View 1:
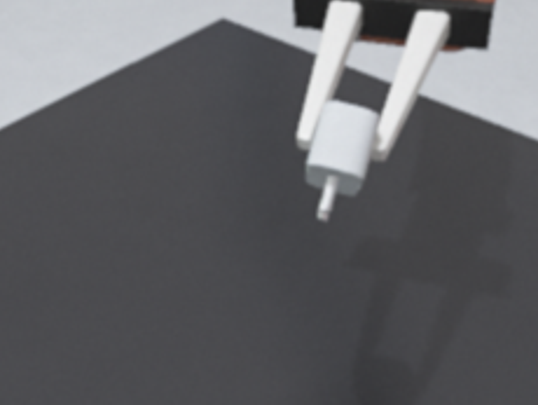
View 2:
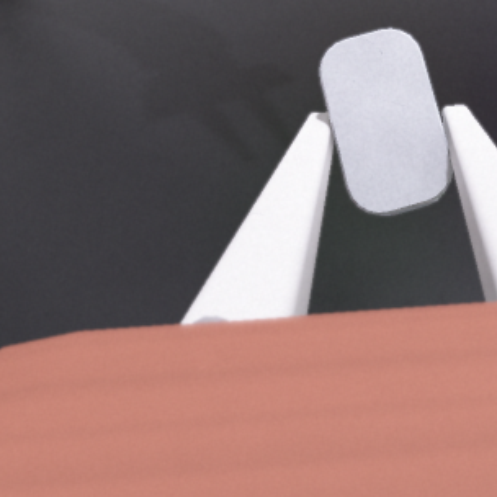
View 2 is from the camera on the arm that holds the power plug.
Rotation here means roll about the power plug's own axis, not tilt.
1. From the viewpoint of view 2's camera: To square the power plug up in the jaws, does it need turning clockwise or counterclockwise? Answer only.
Clockwise
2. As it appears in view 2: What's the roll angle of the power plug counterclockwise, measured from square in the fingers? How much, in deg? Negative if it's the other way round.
12
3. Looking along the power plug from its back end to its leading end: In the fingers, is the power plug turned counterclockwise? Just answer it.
Yes
